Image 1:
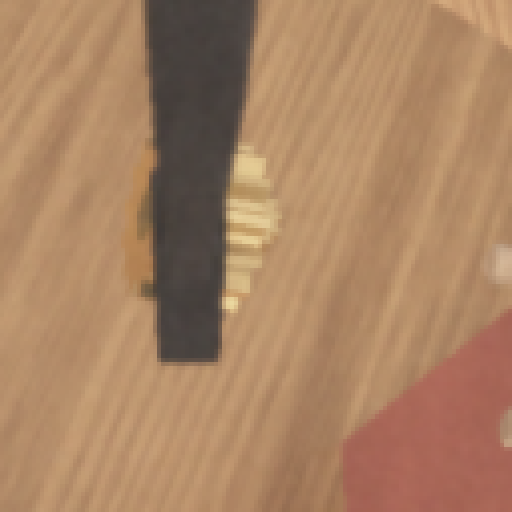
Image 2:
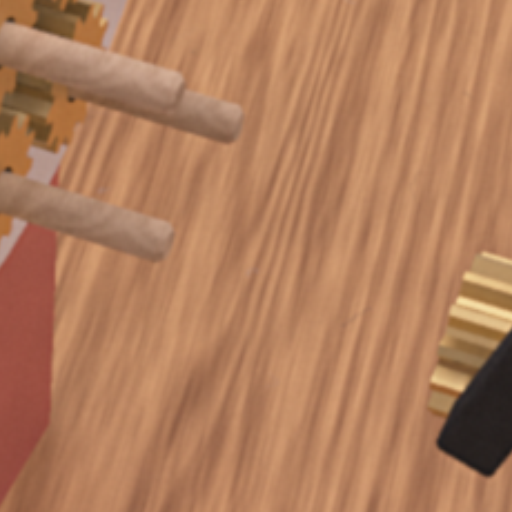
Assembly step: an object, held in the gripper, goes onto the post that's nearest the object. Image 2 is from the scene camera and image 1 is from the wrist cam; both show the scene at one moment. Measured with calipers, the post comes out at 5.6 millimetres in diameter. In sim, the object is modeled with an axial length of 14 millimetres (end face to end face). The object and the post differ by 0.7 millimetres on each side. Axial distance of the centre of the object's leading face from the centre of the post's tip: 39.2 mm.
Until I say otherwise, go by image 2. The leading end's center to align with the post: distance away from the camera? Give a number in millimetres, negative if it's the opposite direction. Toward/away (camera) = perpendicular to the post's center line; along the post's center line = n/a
-1.3

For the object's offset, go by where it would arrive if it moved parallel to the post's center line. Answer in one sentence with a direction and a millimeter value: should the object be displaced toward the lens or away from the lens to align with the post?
It should be displaced 1.3 mm toward the lens.

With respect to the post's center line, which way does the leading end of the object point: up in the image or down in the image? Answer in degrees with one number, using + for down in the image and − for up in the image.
0
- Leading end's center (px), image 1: (239, 231)
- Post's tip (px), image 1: (489, 262)
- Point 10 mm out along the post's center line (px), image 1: (429, 252)
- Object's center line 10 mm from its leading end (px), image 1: (170, 219)
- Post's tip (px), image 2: (168, 244)
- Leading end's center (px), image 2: (456, 333)
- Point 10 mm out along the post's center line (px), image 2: (240, 267)
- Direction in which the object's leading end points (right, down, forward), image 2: [-0.91, -0.29, 0.29]
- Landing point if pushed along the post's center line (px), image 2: (171, 243)
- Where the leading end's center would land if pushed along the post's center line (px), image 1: (487, 271)
